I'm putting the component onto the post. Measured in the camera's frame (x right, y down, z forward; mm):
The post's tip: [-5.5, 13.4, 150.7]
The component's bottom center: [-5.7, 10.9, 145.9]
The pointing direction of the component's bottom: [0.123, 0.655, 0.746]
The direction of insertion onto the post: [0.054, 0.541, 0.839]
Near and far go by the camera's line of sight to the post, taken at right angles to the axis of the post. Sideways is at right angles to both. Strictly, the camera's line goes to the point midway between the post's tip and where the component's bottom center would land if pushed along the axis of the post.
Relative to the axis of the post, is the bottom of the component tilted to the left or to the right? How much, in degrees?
right, 2 degrees

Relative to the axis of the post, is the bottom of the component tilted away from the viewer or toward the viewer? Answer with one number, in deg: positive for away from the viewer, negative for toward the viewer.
-9

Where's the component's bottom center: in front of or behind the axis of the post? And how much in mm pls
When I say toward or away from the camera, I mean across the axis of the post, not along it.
in front, 1 mm
